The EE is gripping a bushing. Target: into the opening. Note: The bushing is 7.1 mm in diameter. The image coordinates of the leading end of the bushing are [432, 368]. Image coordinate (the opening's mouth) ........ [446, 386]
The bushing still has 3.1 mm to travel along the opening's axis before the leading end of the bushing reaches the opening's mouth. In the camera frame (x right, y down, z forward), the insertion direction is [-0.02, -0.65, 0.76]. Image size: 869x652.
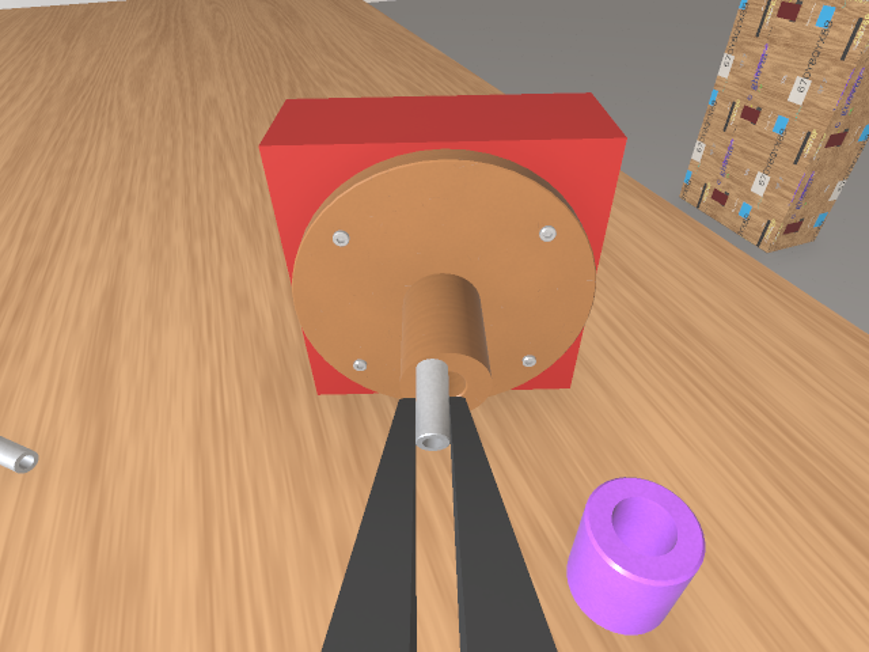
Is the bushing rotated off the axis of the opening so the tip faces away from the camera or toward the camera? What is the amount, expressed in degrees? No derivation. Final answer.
Toward, 8.7°
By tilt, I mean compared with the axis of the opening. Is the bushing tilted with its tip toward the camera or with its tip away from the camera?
It's tilted 8.7° with its tip toward the camera.
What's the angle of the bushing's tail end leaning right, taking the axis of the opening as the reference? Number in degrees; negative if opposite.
-0.9
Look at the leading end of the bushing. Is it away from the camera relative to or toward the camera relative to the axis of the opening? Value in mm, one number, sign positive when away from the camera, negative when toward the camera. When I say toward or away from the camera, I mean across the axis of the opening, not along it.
-9.3
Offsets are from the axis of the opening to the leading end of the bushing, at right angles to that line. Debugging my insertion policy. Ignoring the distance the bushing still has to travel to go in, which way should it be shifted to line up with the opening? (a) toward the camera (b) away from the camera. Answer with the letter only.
b
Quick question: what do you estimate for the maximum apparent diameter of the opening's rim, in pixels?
40 px
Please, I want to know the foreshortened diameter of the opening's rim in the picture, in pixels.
27 px
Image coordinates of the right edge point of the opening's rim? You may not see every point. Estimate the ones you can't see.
[466, 385]
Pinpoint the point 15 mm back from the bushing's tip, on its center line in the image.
[432, 428]
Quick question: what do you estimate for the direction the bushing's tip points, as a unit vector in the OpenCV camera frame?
[-0.01, -0.76, 0.65]
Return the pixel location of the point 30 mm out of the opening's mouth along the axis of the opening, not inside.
[452, 500]
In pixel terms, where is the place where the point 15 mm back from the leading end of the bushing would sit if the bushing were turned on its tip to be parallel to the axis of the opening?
[433, 421]
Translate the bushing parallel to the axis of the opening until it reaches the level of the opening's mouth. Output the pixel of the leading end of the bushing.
[431, 358]
